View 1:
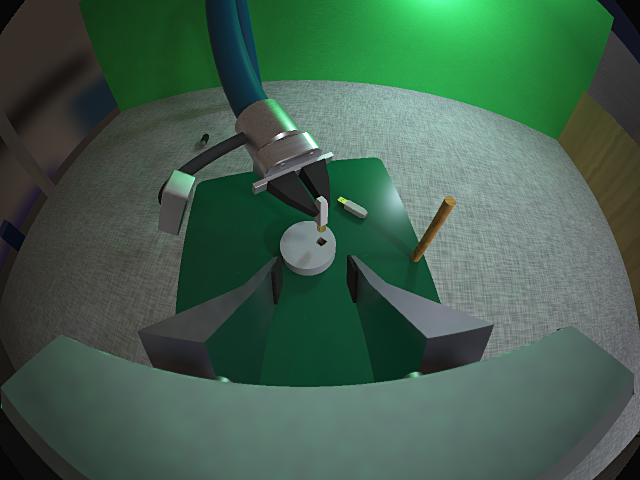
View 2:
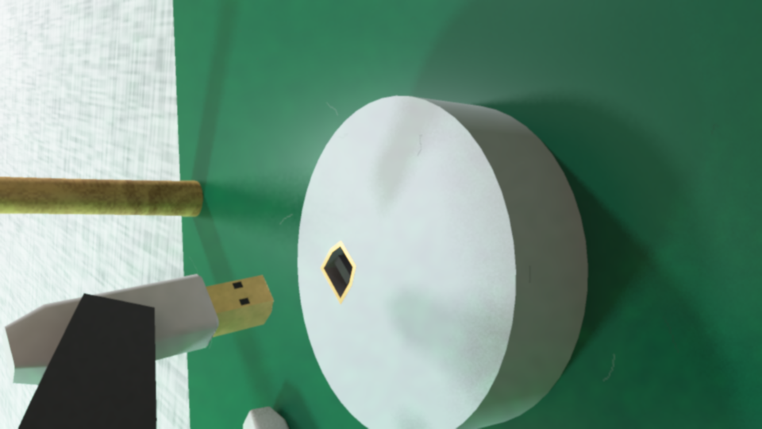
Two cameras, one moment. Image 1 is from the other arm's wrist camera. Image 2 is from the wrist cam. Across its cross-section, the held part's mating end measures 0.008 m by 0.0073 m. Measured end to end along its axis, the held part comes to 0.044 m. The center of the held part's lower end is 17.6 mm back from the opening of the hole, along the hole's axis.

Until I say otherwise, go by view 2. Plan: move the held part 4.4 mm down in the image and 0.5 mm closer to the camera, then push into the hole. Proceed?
Not yet. That move goes the wrong way. Tilt the held part's back end 8° up in the image and 3° closer to the camera, pivoting on its tip. Roll it 12° counterclockwise, as seen from its back end. Shift the held part 4.4 mm up in the image and 0.5 mm closer to the camera. Then guide it straight in.

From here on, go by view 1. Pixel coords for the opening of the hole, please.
(321, 241)

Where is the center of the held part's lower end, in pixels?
(321, 230)

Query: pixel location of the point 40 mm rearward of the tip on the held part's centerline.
(321, 202)

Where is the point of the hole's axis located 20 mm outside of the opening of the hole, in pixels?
(321, 232)

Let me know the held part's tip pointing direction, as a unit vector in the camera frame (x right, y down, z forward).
[0.00, 0.64, 0.77]

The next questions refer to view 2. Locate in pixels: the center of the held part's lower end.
(263, 296)

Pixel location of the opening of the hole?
(339, 269)

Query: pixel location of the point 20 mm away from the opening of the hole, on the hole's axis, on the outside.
(252, 274)

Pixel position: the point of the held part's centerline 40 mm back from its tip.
(37, 348)

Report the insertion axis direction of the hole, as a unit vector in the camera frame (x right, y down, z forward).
[0.79, 0.00, 0.61]

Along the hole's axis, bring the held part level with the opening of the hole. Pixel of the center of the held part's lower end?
(339, 291)

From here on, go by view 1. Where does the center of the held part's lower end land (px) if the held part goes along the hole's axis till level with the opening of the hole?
(321, 238)
